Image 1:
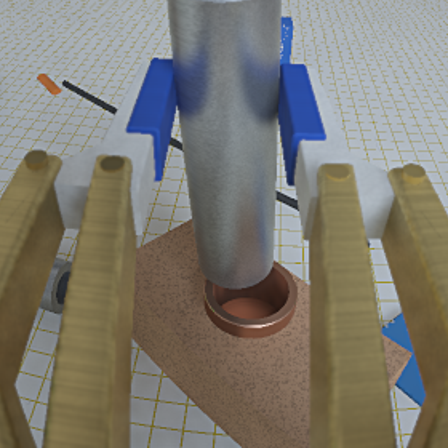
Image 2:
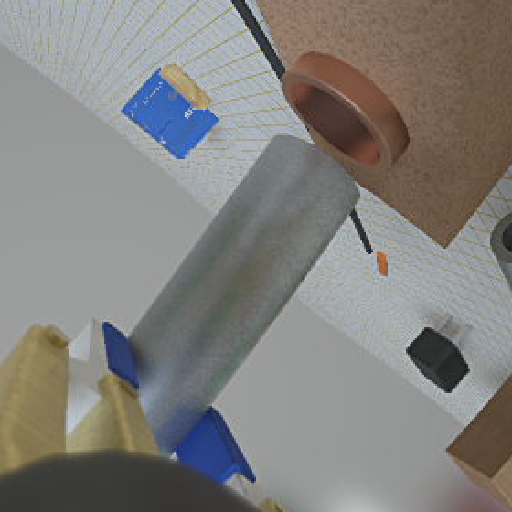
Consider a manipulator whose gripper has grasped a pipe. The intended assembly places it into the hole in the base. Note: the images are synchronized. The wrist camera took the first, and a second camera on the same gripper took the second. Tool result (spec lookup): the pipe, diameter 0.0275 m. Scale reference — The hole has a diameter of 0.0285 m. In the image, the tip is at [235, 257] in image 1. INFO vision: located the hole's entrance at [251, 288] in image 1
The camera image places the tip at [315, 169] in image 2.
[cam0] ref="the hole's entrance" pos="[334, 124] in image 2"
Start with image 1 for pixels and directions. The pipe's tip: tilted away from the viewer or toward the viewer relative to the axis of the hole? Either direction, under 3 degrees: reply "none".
Away
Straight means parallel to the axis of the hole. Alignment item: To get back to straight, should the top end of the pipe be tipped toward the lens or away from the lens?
The top end should be tipped 6° away from the lens.
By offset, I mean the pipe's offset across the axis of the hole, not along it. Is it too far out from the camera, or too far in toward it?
Too far out from the camera, 5.9 mm.
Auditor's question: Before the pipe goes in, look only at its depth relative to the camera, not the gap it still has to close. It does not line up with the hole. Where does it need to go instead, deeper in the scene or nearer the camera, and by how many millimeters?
Nearer the camera, 5.9 mm
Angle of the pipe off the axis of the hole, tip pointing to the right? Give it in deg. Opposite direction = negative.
+3
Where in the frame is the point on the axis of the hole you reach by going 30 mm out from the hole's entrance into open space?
[255, 233]
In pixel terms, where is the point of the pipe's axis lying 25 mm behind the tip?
[233, 213]
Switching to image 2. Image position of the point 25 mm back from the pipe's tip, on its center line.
[263, 242]
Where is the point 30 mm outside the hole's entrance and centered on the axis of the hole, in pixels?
[260, 208]
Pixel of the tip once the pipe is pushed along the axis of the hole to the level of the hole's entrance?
[339, 141]
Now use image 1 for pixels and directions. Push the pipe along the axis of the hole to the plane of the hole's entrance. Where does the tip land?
[235, 275]
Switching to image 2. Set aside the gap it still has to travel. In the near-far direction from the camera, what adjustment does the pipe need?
Move it nearer the camera.
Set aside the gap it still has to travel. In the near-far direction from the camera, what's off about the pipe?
It's too far from the camera.
